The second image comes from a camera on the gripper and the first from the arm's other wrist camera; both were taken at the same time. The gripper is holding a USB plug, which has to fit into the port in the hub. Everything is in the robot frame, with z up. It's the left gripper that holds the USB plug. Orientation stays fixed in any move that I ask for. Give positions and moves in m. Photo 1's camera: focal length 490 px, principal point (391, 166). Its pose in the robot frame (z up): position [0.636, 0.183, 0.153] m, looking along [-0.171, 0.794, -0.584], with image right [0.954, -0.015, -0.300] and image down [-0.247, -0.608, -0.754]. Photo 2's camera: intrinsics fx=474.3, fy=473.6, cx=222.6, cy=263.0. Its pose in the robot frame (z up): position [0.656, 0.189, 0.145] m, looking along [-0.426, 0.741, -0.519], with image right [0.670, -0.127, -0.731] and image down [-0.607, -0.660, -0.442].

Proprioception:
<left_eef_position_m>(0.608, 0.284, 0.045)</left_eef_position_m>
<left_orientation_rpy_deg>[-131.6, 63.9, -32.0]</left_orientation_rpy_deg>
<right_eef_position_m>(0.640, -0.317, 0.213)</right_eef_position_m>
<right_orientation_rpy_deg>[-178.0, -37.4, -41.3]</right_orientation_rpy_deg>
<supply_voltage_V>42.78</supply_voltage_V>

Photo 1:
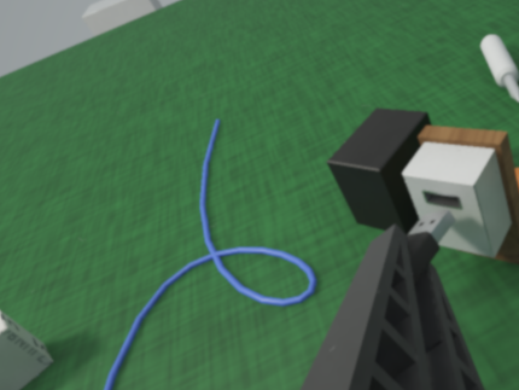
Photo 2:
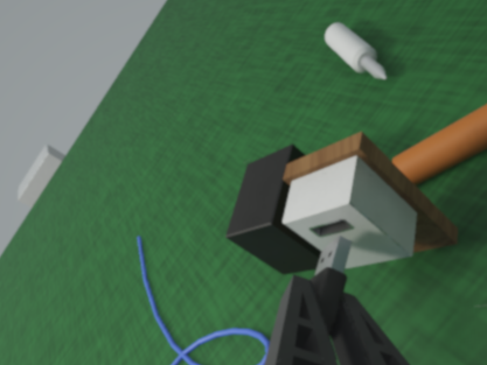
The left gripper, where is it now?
(0.608, 0.284, 0.045)

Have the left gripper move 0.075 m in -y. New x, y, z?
(0.608, 0.209, 0.045)

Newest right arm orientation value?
[-178.0, -37.4, -41.3]

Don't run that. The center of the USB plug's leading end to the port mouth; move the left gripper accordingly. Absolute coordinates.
(0.610, 0.287, 0.049)
